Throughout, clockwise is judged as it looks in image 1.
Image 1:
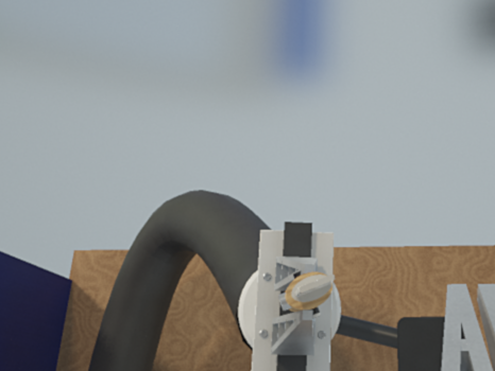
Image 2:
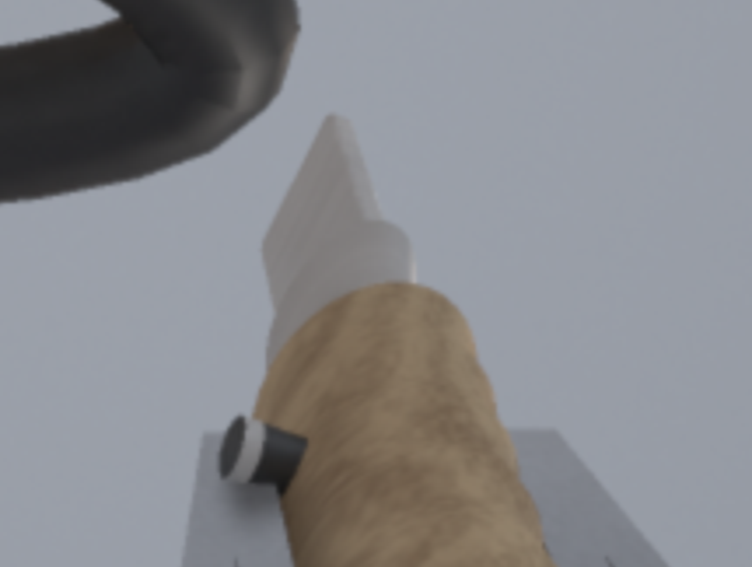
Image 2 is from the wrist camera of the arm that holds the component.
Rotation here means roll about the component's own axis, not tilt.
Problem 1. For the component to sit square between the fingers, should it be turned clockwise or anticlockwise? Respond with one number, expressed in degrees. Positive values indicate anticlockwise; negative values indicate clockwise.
-23
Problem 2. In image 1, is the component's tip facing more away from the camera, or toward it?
Toward
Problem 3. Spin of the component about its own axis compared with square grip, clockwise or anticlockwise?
Anticlockwise
